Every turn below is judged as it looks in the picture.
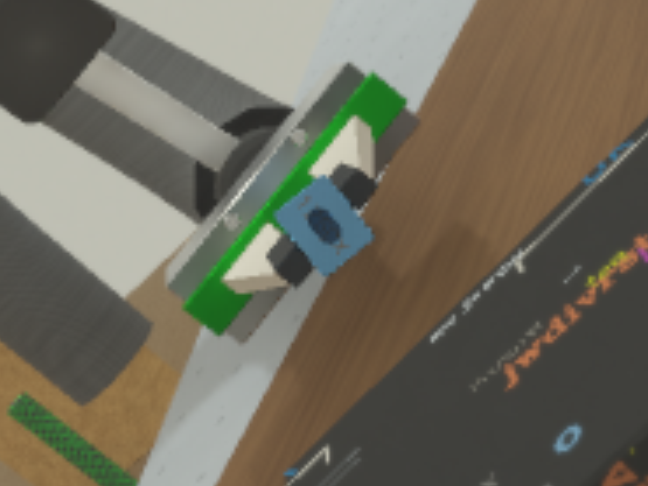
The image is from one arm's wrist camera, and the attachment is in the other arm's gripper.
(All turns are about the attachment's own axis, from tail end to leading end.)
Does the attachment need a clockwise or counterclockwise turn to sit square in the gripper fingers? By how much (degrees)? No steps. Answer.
Counterclockwise, 12.1 degrees
